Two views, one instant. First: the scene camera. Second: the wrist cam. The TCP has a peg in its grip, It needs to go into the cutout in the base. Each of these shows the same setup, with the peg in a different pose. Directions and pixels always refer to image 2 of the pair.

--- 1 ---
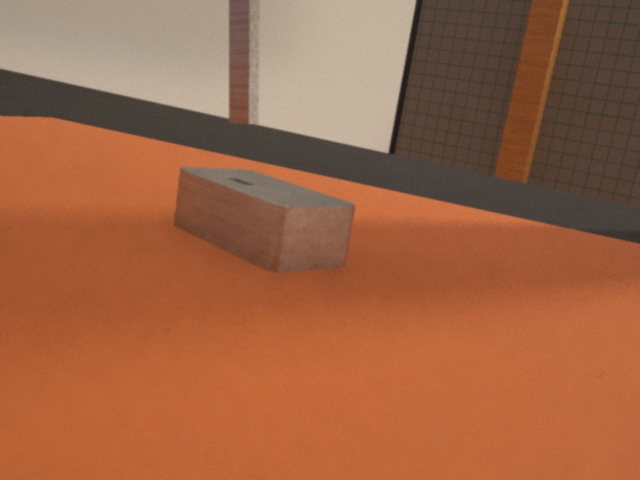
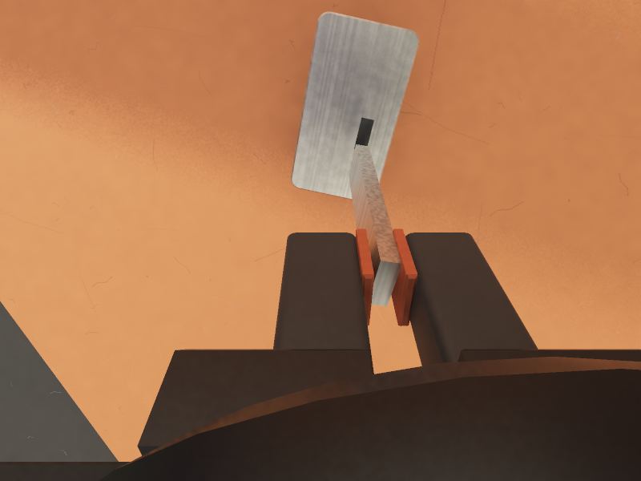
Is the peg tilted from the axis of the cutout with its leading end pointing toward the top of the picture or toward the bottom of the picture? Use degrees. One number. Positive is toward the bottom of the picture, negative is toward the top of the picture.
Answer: -7
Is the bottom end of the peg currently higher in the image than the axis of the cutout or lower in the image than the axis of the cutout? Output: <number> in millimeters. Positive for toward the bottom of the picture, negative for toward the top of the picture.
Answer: 4.1
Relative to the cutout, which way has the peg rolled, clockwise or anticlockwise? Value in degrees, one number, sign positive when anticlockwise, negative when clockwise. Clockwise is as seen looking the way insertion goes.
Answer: 2
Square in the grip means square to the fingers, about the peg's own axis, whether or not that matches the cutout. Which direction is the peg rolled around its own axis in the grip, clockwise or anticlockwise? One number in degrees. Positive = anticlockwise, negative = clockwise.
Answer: -9
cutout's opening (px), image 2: x=363, y=134
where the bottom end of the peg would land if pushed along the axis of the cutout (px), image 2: x=357, y=146
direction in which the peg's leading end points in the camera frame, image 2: [0.00, -0.56, 0.83]

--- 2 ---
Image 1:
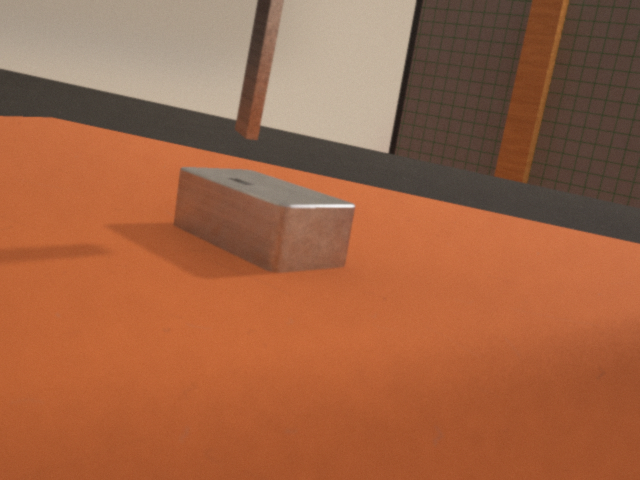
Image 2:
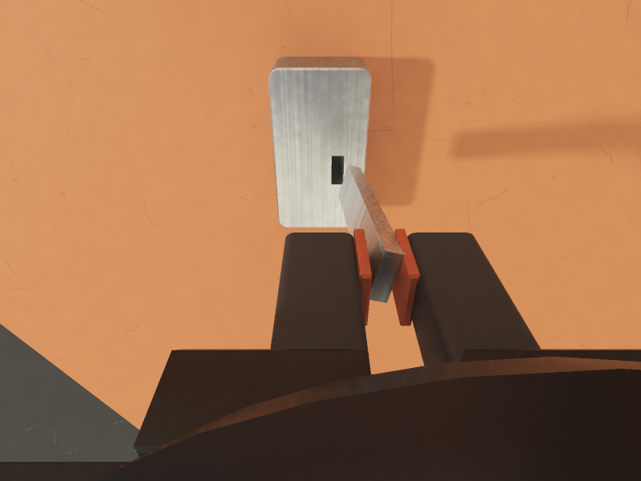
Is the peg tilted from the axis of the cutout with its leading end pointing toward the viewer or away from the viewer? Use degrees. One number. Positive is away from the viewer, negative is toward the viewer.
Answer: 8
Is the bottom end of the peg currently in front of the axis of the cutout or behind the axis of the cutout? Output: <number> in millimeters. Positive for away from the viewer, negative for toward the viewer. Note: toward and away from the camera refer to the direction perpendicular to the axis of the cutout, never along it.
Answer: -2.6
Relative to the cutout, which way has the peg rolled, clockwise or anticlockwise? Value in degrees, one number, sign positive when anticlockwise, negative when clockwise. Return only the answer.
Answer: -15
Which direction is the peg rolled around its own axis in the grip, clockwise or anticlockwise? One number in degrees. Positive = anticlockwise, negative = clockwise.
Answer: -15
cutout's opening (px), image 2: x=337, y=170
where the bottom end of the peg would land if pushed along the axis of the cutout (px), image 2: x=346, y=162
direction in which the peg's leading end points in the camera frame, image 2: [-0.05, -0.44, 0.90]

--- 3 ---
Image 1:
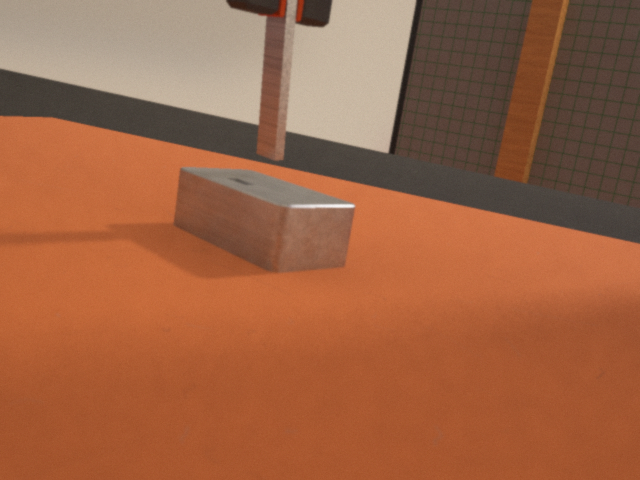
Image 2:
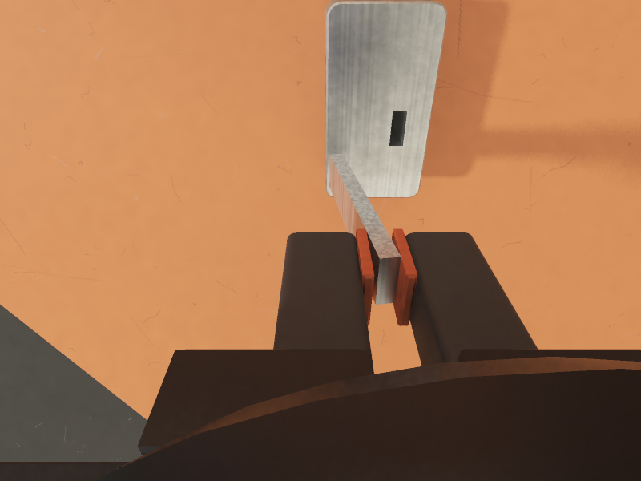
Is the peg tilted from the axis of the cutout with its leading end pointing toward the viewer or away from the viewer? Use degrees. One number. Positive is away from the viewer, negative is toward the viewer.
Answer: 1
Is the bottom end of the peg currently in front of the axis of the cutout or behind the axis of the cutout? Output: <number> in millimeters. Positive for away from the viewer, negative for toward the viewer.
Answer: 4.1
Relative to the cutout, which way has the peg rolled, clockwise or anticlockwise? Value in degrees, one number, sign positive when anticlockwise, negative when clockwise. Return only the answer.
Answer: 0
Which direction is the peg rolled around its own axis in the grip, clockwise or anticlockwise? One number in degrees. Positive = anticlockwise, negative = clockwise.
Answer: 0
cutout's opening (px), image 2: x=398, y=128
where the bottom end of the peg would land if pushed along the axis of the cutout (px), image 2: x=335, y=161
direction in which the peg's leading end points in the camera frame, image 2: [-0.13, -0.51, 0.85]

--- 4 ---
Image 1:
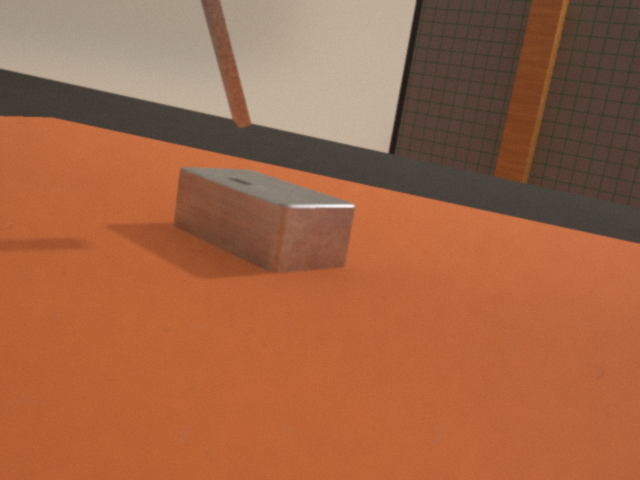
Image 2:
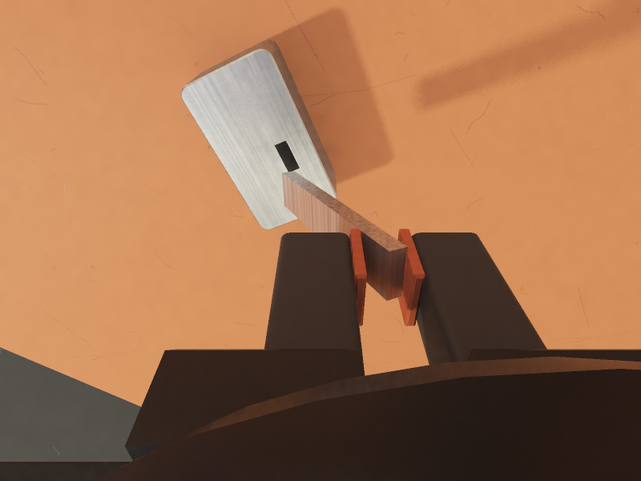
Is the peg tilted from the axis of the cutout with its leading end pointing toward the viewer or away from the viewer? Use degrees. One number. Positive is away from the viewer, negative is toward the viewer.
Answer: 14
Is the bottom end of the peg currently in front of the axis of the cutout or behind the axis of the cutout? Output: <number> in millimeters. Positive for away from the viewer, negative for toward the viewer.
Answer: 2.1
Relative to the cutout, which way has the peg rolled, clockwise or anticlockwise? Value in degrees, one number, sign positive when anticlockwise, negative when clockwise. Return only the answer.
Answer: -23
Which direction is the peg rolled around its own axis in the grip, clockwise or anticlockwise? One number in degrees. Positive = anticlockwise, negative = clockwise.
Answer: 2
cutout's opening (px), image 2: x=287, y=156
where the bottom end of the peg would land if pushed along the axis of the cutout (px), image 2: x=292, y=163
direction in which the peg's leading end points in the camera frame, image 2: [-0.41, -0.39, 0.83]
